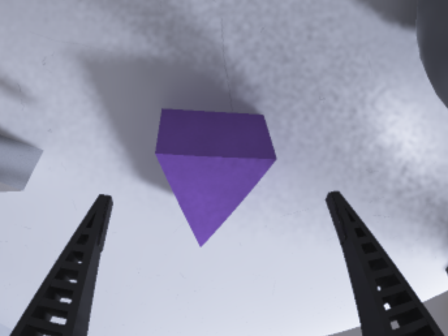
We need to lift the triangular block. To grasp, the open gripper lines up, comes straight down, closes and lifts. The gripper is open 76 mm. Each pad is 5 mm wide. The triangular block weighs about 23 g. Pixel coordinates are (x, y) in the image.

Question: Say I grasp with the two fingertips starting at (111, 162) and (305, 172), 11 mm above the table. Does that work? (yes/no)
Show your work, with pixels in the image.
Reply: Way in: clear.
The fingers overlap it by 13 mm from their tips.
Width at the pads: 25 mm
Once gripped, the pads press on it about 20° from head-on.
Weight: about 23 g
Center of mass: (209, 171), 1 mm horizontally from the middle of where it's gripped
The pads can hold that.
Answer: yes
